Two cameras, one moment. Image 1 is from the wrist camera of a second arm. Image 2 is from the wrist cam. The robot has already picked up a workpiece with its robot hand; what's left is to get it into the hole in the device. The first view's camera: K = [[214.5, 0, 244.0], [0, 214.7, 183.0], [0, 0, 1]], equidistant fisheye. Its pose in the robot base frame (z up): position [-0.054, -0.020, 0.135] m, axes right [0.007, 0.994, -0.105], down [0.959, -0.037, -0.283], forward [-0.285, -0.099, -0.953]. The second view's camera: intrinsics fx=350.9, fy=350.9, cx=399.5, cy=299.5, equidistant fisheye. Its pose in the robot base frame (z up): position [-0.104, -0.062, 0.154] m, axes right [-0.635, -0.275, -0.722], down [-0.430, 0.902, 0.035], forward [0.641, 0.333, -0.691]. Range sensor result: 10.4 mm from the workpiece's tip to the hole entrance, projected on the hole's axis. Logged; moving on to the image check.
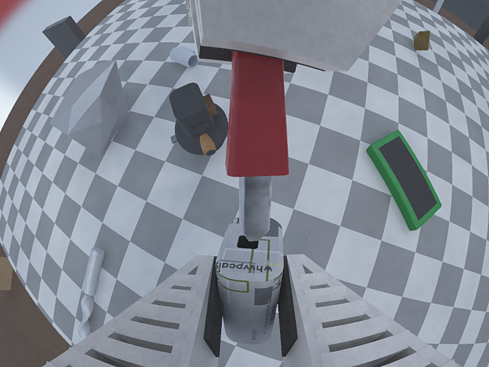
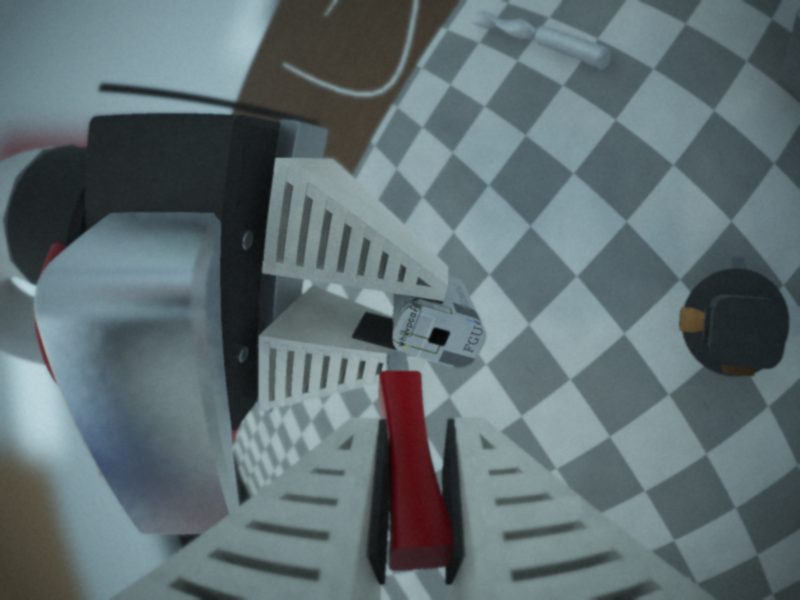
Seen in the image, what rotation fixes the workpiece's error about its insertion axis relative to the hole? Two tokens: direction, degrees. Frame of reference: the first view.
clockwise 14
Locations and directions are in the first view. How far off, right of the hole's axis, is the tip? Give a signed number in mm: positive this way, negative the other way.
1.1
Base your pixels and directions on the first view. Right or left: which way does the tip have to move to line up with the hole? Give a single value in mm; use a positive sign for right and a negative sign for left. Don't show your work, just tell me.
-1.1
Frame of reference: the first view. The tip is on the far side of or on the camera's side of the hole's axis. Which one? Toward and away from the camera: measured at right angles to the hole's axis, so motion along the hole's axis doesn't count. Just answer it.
camera's side
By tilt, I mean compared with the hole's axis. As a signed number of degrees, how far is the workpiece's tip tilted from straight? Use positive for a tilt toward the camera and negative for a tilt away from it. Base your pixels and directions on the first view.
+4°
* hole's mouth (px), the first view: (248, 241)
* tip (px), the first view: (253, 238)
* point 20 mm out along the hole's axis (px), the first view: (248, 163)
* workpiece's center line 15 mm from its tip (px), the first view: (255, 152)
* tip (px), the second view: (395, 353)
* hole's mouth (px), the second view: (439, 336)
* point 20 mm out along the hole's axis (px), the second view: (448, 382)
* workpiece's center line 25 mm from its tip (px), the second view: (405, 430)
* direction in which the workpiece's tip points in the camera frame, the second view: [-0.08, -0.43, 0.90]
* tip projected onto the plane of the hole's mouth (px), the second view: (395, 331)
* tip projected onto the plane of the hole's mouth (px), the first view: (252, 277)
